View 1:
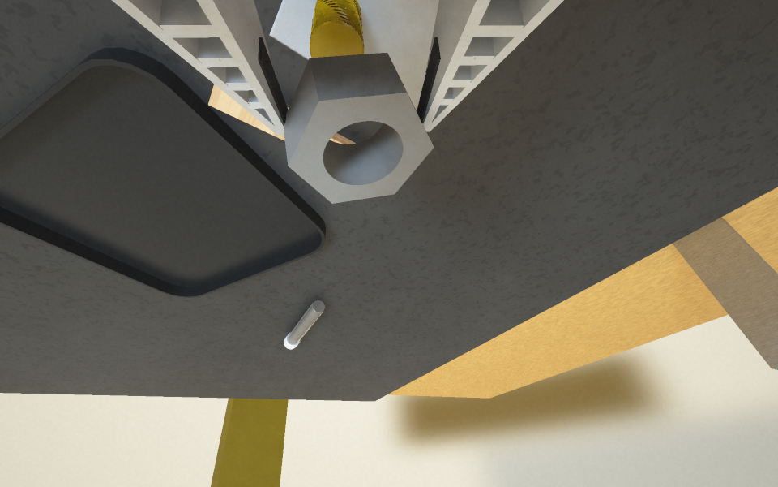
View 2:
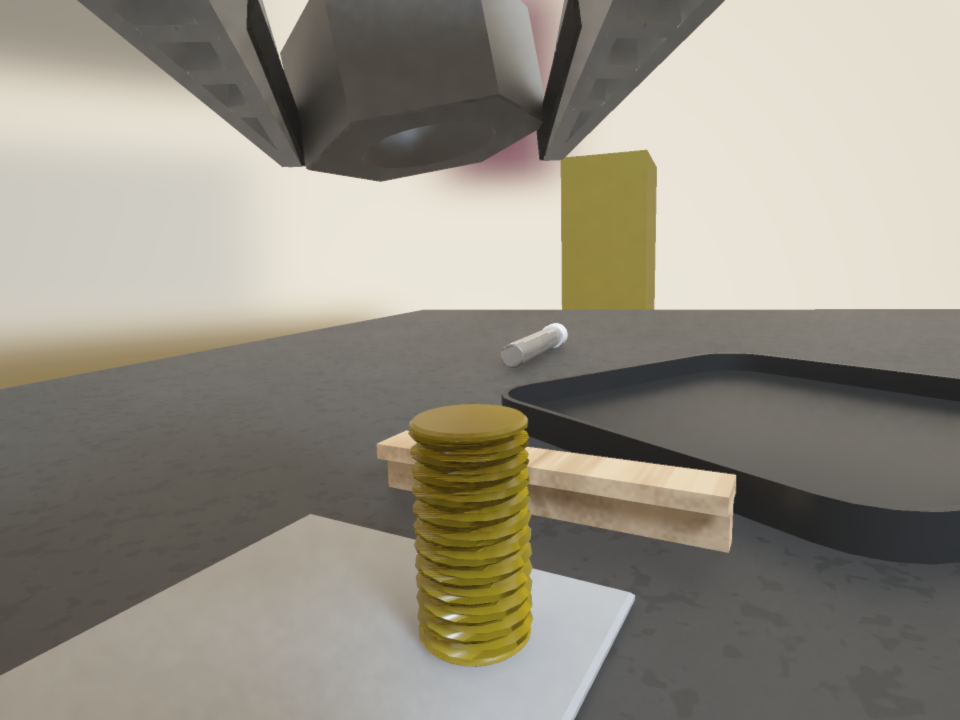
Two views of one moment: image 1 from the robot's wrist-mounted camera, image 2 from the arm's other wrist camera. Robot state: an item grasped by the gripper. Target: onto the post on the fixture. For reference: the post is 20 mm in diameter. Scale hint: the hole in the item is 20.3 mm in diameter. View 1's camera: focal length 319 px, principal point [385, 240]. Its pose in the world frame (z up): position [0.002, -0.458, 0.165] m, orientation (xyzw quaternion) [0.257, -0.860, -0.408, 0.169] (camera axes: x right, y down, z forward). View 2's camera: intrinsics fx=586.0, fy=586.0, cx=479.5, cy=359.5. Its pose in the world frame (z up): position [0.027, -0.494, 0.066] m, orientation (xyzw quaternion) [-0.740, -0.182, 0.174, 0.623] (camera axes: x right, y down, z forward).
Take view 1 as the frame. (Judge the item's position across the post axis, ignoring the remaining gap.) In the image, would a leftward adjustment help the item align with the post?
Yes
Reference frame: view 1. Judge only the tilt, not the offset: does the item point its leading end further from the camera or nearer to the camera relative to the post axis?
nearer
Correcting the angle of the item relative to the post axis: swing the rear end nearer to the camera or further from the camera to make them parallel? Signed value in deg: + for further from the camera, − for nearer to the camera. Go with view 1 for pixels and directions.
-4
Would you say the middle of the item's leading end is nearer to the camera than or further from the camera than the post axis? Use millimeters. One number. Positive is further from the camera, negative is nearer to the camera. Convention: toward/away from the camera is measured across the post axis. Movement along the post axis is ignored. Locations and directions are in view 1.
-1
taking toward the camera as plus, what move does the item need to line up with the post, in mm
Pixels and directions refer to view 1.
-1 mm
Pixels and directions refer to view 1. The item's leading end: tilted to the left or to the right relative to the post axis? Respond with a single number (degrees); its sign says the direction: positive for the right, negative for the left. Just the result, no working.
-10
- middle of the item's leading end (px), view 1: [351, 114]
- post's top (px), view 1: [337, 52]
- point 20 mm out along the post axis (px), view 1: [336, 79]
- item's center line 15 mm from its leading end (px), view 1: [362, 150]
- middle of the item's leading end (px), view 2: [429, 147]
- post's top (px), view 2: [468, 417]
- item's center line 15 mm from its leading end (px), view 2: [407, 44]
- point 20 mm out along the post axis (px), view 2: [464, 294]
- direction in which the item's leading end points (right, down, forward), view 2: [0.20, 0.98, 0.09]
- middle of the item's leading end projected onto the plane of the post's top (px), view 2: [440, 419]
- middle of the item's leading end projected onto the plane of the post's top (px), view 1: [349, 50]
